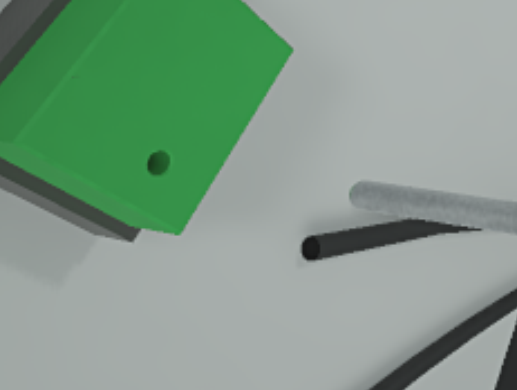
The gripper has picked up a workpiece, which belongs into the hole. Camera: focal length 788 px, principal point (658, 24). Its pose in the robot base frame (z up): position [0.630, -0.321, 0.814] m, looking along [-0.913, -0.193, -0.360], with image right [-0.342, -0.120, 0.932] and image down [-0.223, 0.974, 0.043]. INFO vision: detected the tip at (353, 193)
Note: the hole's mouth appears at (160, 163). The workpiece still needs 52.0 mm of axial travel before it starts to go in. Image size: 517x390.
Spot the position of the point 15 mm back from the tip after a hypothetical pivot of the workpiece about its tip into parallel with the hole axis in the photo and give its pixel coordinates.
(439, 206)
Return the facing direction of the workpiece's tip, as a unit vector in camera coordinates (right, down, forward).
[-0.93, -0.04, 0.36]
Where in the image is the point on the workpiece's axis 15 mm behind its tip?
(439, 206)
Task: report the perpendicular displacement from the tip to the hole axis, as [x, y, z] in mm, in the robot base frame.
[-9.7, 0.6, 0.0]
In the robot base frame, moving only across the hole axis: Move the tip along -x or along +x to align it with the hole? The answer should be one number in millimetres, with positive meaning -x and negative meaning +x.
9.7
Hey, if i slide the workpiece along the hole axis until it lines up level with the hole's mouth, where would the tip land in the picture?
(107, 156)
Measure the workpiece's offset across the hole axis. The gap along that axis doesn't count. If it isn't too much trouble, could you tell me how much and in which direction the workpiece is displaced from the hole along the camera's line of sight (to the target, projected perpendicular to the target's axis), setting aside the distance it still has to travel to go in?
9.7 mm toward the camera
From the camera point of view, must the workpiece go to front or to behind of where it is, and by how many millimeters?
To behind, 9.7 mm
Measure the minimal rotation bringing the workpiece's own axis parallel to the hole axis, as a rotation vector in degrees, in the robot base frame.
[0, 0, 0]
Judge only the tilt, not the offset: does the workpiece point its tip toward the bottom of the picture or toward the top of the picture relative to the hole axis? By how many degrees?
0 degrees
